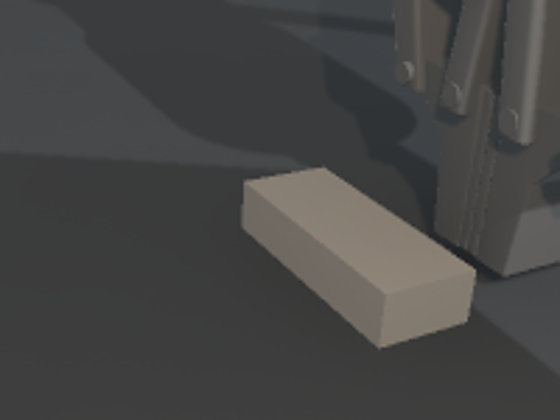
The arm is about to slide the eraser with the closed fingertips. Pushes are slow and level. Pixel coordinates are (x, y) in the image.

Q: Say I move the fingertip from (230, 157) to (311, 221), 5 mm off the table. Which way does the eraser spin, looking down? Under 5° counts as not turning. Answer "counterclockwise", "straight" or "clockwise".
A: straight
